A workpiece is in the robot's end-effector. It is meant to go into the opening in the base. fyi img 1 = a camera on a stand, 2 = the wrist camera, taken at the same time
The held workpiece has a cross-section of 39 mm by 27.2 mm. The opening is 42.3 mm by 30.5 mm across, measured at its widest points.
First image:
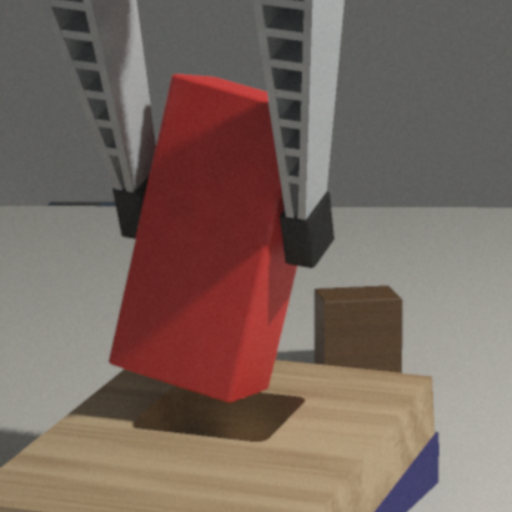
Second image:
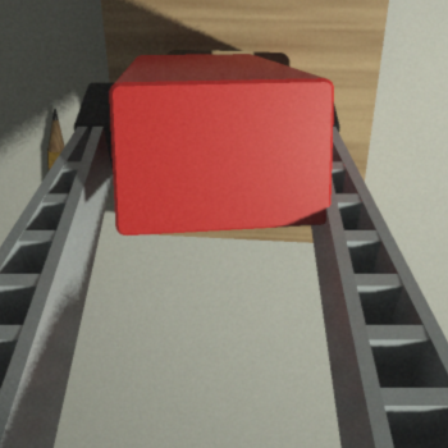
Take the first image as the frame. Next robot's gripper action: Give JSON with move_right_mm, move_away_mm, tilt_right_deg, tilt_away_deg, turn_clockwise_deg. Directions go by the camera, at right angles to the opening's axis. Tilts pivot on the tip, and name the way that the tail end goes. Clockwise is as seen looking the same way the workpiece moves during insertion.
{"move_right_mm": 7.3, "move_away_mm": -6.9, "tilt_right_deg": -18, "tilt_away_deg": -9, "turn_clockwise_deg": 0}
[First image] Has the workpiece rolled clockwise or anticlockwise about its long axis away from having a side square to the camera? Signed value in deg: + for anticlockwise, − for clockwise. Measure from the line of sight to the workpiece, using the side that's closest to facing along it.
-23.2
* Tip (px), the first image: (189, 376)
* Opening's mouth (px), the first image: (219, 412)
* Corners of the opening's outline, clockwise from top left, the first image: (126, 427), (177, 383), (309, 397), (264, 443)
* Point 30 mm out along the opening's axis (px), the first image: (209, 315)
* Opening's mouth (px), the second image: (227, 92)
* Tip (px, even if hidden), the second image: (196, 95)
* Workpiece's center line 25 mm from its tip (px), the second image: (201, 107)
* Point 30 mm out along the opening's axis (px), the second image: (219, 132)
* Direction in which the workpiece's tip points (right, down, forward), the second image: [-0.13, -0.17, 0.98]
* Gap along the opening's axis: 0.009 m
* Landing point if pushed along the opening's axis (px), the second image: (199, 85)
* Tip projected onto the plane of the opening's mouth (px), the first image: (192, 405)
